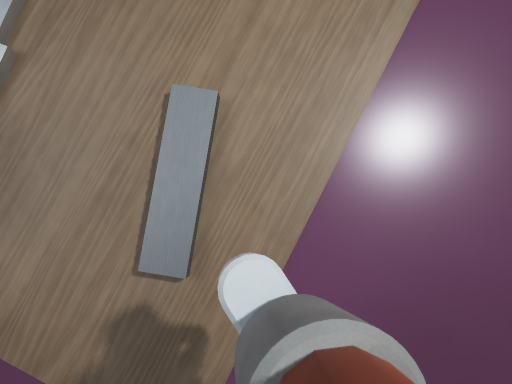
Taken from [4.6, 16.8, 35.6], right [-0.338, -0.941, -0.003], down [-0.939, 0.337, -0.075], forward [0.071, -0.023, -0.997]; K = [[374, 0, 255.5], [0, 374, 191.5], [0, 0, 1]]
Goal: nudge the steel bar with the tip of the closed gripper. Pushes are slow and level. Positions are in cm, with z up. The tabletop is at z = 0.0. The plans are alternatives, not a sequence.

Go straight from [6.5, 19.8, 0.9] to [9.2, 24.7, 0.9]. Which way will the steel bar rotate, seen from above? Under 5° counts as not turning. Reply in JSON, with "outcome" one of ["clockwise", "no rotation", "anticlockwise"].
{"outcome": "clockwise"}

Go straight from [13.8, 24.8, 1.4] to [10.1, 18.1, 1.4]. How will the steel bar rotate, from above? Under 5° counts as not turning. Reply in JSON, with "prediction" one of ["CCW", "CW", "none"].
{"prediction": "CW"}

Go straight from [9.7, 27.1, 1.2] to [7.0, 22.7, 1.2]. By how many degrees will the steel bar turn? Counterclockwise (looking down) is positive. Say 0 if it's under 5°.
26

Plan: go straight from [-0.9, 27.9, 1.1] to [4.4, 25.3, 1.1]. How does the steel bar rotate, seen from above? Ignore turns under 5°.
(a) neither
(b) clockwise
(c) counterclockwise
a

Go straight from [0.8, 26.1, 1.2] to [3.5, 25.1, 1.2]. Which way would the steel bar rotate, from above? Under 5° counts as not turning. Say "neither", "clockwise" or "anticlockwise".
neither
